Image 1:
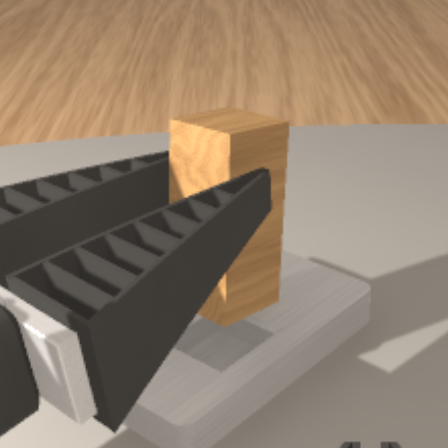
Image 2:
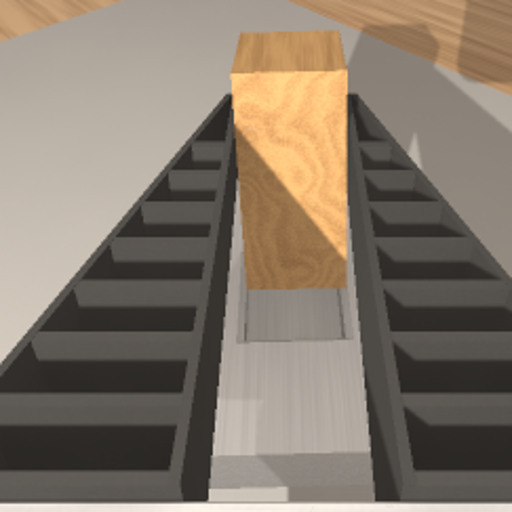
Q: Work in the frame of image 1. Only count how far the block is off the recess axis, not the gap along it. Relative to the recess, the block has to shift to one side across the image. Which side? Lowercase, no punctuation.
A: left

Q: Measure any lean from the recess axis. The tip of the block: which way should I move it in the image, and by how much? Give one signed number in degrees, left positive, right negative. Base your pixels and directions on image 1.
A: -4.5°

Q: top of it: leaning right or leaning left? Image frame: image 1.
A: right

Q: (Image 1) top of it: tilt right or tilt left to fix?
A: left

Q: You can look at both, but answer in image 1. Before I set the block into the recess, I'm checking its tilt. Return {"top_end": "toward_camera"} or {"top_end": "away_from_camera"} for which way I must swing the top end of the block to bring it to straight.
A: {"top_end": "toward_camera"}

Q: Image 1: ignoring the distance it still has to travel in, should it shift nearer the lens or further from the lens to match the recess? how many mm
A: nearer the lens, 1.5 mm
